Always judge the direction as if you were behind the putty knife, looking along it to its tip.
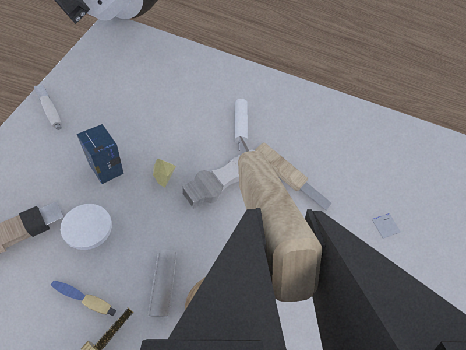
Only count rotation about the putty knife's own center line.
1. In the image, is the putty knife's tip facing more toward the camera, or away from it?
Away
